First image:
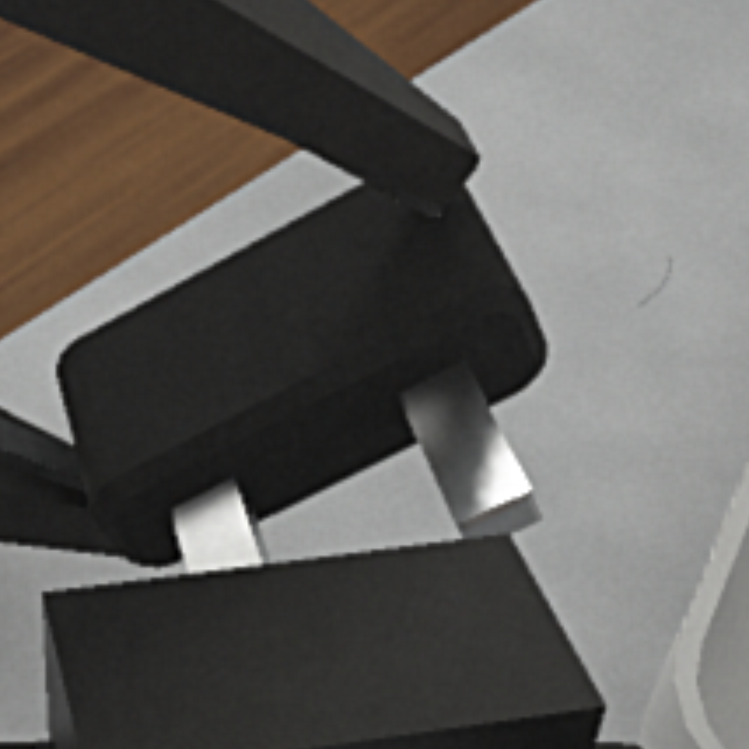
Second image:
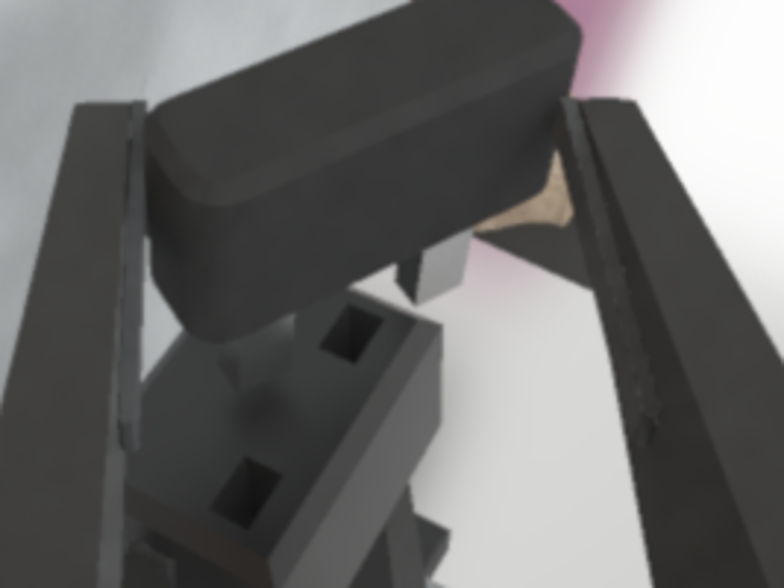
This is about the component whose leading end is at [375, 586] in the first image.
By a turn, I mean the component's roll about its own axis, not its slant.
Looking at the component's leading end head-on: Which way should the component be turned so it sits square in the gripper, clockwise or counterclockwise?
counterclockwise

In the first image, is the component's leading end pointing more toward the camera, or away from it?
toward

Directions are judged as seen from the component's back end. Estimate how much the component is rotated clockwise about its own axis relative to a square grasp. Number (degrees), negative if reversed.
-28.7
